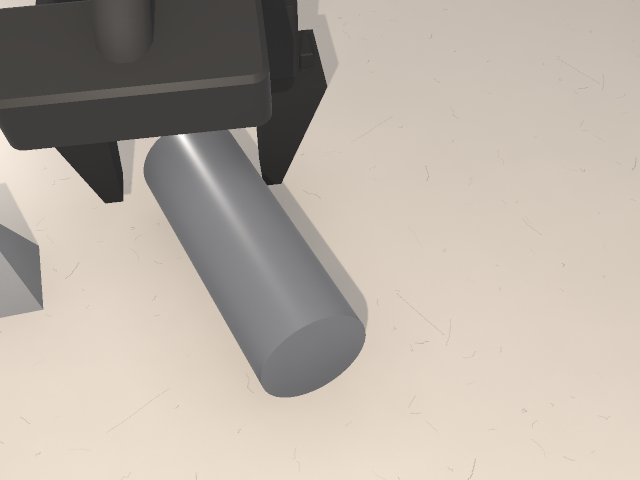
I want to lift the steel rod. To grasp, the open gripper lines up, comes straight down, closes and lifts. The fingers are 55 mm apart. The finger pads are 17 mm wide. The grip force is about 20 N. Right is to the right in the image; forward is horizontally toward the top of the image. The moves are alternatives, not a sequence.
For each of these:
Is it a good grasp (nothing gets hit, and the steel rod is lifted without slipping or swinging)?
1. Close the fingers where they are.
No.
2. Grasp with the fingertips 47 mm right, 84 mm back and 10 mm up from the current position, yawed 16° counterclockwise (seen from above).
No.
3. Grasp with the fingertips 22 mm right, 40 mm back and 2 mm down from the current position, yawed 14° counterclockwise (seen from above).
Yes.
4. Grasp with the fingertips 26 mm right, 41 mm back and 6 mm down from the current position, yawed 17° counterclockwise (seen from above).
Yes.
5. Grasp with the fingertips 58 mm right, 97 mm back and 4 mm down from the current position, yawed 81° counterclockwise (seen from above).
No.
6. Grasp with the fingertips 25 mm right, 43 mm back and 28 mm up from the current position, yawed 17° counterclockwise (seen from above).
No.
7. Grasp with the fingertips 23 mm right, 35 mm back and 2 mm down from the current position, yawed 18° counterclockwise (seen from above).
Yes.
